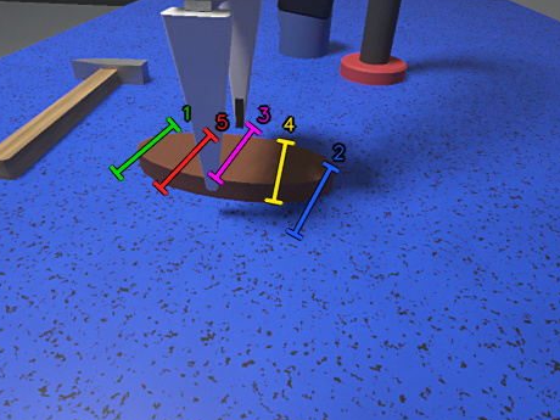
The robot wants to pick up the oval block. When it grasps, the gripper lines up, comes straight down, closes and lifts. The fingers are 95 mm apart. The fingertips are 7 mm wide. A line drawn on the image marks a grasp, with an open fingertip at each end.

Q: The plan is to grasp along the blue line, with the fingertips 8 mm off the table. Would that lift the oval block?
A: No
